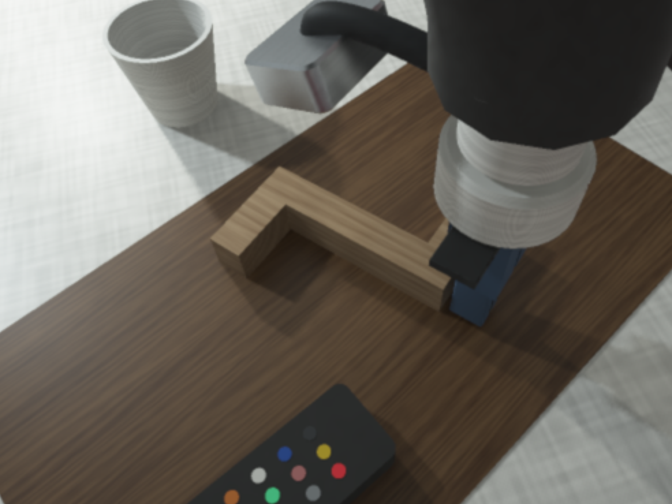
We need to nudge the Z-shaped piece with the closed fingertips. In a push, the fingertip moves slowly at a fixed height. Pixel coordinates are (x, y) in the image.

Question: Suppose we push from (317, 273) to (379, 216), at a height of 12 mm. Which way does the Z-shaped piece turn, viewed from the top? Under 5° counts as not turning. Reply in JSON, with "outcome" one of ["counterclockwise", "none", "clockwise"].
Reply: {"outcome": "none"}
